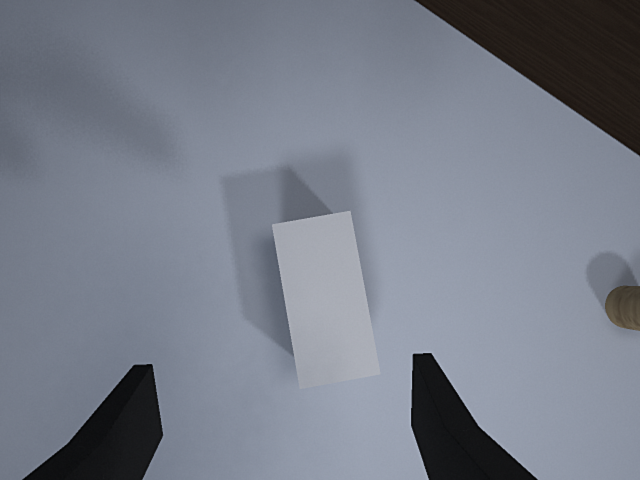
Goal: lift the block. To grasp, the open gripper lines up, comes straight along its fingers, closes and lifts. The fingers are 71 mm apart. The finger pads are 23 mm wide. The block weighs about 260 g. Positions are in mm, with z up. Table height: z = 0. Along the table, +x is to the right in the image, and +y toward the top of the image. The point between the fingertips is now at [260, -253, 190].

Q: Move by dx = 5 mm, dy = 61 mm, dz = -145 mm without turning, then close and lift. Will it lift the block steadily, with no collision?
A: Yes.

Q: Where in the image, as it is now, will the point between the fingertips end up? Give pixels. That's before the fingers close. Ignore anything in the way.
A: [311, 230]

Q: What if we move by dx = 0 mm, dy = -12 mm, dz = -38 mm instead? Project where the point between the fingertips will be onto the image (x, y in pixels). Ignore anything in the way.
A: [292, 401]

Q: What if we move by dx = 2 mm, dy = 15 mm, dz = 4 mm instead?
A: [290, 342]
